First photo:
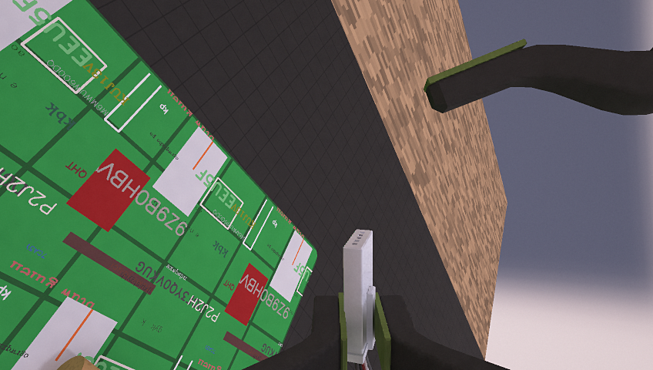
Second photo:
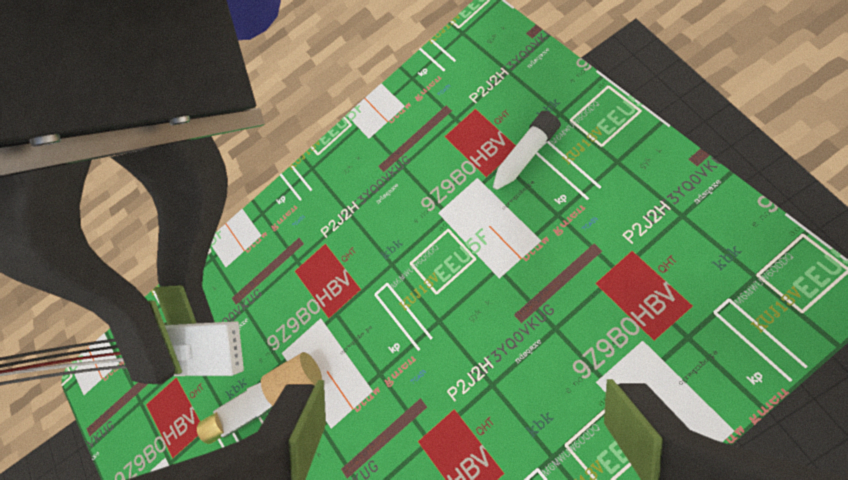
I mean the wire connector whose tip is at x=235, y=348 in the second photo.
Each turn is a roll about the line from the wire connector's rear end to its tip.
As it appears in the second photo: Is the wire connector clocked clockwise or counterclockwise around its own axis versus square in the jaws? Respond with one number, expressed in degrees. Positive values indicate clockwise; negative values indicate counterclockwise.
+17
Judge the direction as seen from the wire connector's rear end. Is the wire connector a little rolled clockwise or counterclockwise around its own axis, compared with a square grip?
Counterclockwise
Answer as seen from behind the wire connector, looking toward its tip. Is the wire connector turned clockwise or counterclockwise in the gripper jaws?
Counterclockwise
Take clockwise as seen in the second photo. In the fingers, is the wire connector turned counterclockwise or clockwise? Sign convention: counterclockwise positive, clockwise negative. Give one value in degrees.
-17
